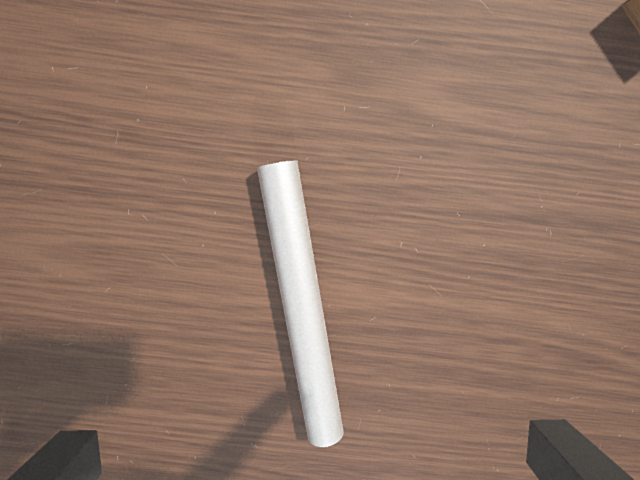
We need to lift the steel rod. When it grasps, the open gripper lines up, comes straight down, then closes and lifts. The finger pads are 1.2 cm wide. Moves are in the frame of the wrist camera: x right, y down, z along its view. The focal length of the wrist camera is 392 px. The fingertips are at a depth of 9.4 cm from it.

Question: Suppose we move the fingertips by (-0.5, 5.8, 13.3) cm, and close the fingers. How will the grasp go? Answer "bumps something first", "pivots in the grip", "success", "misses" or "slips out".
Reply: pivots in the grip

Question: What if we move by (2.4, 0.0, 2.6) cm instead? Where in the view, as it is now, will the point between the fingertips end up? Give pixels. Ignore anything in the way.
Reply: (393, 401)

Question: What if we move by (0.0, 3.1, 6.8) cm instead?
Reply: (317, 434)

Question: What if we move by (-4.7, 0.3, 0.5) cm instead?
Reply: (130, 447)

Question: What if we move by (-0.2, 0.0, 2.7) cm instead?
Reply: (309, 400)

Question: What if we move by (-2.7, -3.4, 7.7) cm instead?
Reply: (254, 276)

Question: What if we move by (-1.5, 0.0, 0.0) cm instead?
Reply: (255, 446)

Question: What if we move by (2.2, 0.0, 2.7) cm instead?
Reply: (387, 400)
